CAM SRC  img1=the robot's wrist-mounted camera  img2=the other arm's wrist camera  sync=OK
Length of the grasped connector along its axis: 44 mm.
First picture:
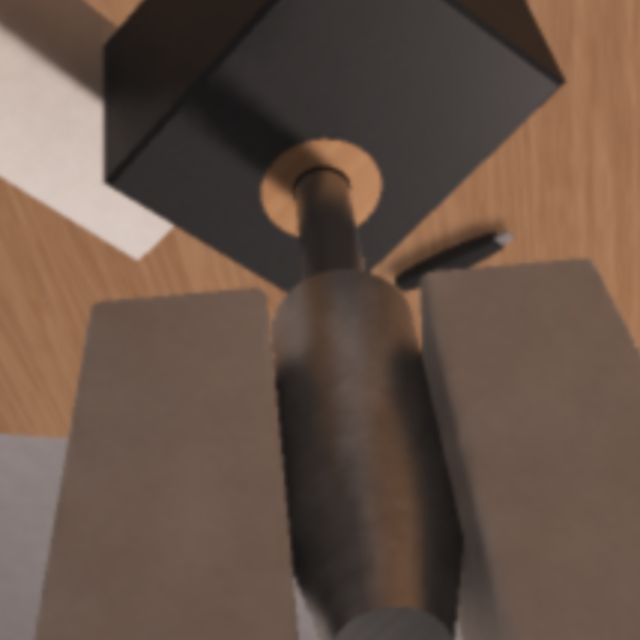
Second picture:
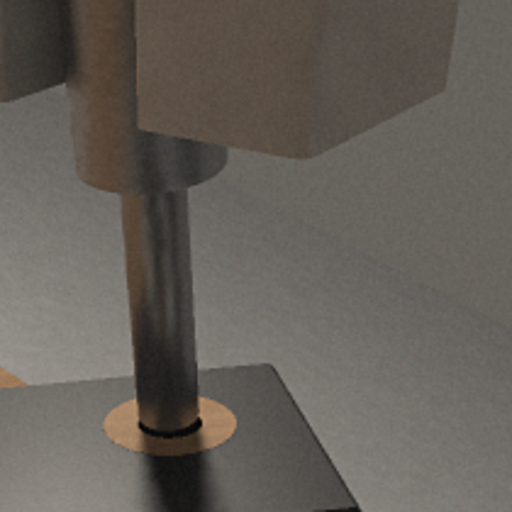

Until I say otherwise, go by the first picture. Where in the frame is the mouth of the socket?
[321, 189]
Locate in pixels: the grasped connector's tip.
[321, 190]
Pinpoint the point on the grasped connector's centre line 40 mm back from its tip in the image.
[381, 585]
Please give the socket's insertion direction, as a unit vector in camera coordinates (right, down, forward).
[-0.10, -0.53, 0.84]
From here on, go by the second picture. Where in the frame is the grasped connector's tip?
[169, 420]
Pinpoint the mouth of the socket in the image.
[169, 423]
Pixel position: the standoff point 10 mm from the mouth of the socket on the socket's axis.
[167, 280]
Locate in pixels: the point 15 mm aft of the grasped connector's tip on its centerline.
[154, 210]
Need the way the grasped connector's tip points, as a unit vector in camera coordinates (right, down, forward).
[0.10, 0.83, 0.55]
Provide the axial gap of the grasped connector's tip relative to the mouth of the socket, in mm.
0.3 mm
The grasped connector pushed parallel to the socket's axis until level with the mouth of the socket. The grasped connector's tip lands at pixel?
[169, 424]
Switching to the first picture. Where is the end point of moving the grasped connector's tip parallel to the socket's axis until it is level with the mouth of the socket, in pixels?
[321, 188]
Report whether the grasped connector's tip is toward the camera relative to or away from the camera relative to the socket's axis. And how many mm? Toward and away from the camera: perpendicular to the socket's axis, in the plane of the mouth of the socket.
toward, 0.1 mm
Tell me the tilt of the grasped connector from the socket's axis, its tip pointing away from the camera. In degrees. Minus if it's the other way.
7
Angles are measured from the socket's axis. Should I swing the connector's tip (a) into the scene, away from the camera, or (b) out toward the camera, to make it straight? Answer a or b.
b
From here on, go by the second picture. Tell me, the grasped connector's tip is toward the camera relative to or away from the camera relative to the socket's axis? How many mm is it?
toward, 0.1 mm
